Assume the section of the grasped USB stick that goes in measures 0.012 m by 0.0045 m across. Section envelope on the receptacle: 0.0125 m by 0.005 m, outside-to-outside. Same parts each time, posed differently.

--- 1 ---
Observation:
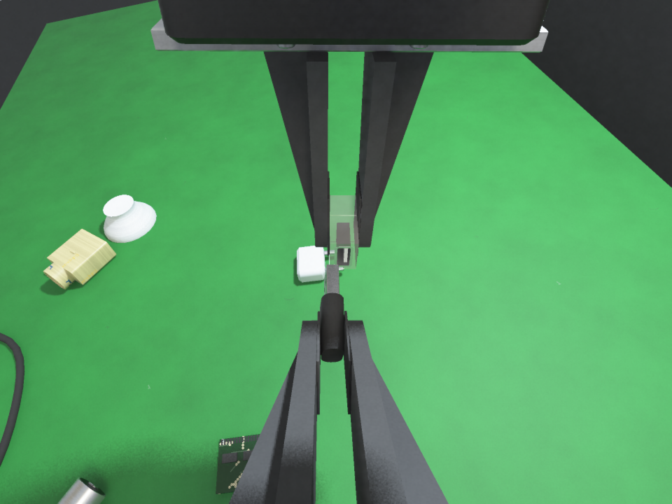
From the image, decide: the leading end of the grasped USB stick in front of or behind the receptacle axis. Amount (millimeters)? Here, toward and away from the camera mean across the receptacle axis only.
In front, 1.8 mm
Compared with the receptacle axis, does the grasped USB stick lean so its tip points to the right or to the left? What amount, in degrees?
0 deg
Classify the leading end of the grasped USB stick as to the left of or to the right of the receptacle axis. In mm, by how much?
Left, 4.8 mm
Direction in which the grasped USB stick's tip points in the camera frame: [-0.01, -0.83, 0.56]

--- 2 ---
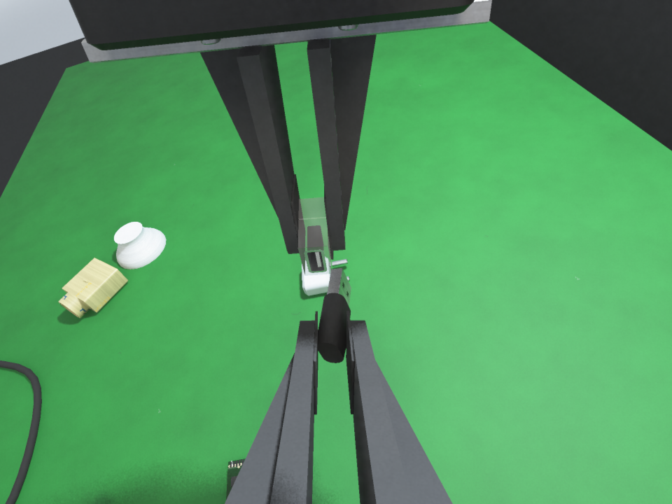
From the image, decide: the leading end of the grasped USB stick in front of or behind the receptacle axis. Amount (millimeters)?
Behind, 7.6 mm
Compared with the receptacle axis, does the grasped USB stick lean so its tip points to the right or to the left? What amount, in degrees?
Right, 9 deg
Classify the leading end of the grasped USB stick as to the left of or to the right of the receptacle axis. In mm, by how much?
Right, 9.3 mm
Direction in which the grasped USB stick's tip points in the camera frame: [0.13, -0.72, 0.68]

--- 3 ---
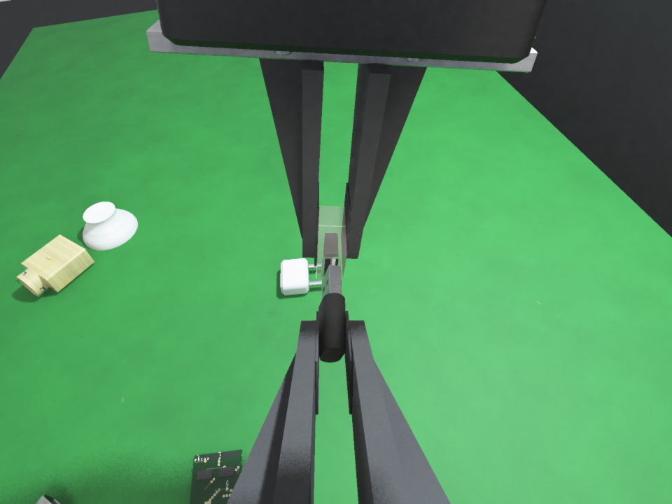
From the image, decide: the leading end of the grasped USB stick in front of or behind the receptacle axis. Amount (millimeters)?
In front, 2.2 mm
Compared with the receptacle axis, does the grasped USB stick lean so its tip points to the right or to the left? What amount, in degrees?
0 deg
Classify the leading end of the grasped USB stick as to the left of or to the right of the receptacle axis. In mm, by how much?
Right, 0.1 mm
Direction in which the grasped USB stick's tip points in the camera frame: [-0.01, -0.81, 0.59]

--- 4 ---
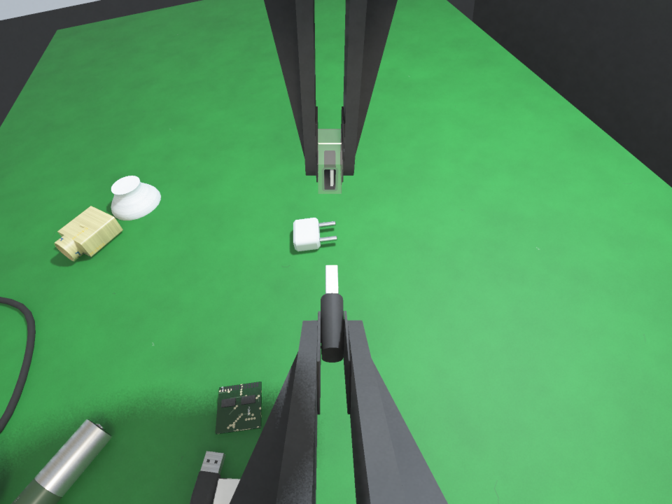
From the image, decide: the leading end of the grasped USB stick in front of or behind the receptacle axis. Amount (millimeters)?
0.0 mm
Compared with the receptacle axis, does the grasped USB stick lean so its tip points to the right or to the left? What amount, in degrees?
0 deg
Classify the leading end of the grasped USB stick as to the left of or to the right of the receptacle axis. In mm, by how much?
0.0 mm
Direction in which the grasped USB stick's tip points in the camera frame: [-0.01, -0.81, 0.59]

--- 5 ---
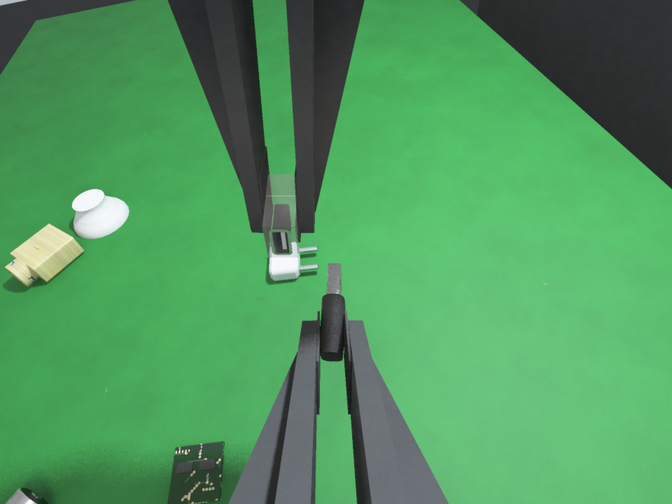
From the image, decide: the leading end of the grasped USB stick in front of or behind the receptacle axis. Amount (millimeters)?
Behind, 13.5 mm
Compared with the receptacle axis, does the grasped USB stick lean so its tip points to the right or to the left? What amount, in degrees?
Right, 2 deg
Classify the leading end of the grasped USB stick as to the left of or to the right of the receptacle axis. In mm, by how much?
Right, 19.5 mm
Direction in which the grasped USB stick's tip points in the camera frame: [0.05, -0.88, 0.47]

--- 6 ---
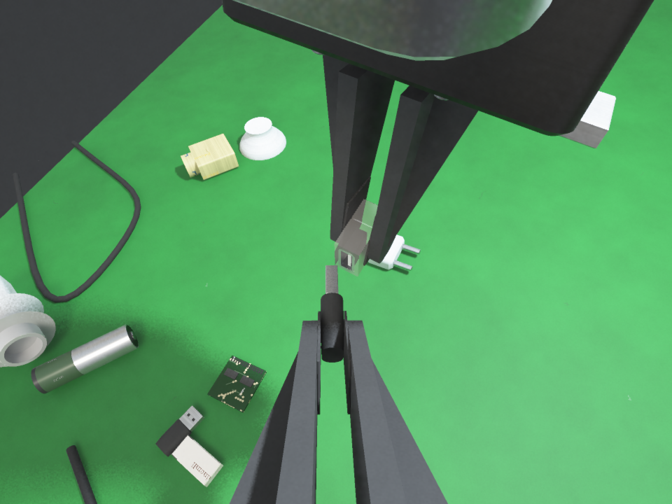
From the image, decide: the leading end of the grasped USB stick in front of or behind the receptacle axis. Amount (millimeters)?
In front, 4.0 mm
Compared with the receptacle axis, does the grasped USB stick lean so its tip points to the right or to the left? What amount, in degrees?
Left, 28 deg
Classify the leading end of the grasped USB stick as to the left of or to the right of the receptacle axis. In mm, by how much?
Left, 2.2 mm
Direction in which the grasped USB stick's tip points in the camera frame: [-0.01, -0.81, 0.59]

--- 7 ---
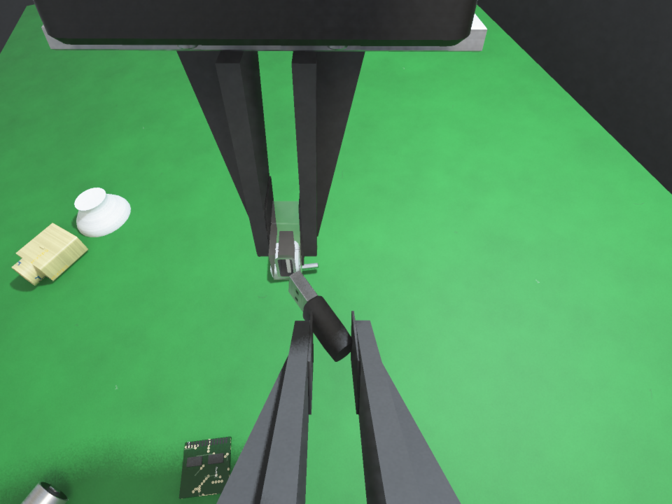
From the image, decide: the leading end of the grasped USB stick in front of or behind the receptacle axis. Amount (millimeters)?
Behind, 2.6 mm
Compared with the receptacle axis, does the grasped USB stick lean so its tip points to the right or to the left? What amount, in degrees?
Left, 34 deg
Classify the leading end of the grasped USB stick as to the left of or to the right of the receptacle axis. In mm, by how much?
Right, 3.0 mm
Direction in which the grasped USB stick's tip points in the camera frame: [-0.57, -0.71, 0.41]
